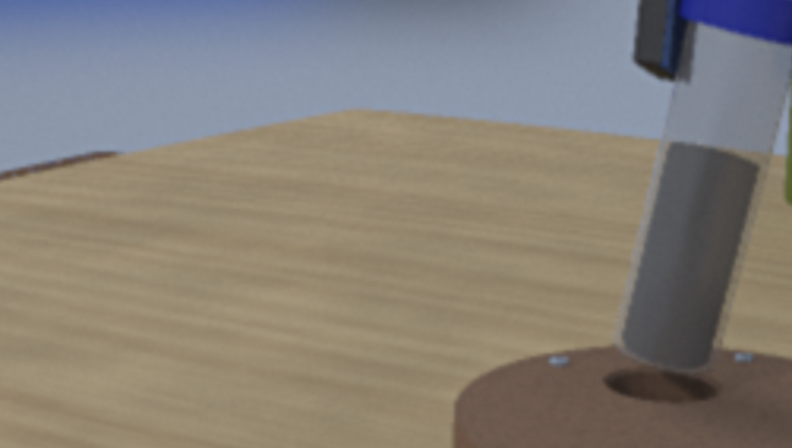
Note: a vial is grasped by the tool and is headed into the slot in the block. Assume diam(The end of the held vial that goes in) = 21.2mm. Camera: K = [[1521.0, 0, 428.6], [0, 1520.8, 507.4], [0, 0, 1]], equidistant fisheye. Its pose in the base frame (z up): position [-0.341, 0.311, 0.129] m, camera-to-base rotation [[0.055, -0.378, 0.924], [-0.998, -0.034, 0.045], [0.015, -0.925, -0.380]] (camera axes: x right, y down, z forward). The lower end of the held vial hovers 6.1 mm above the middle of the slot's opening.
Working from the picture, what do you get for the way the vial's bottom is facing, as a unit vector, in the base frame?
[0.04, 0.18, -0.98]
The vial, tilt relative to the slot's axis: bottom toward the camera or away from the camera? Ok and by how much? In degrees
Away, 1°
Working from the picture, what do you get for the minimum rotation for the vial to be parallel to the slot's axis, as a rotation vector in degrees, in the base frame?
[-10, 3, 0]
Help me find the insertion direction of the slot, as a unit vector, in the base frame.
[0.00, 0.00, -1.00]
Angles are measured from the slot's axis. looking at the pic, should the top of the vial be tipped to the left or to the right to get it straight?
left
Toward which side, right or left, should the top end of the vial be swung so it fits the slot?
left
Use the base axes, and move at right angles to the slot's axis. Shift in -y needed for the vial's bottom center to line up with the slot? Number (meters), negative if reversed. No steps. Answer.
0.0005
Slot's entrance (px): (663, 384)
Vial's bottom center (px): (663, 357)
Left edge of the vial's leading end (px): (616, 345)
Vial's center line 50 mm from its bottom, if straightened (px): (677, 106)
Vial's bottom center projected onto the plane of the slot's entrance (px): (661, 386)
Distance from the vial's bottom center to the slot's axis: 0.0015 m
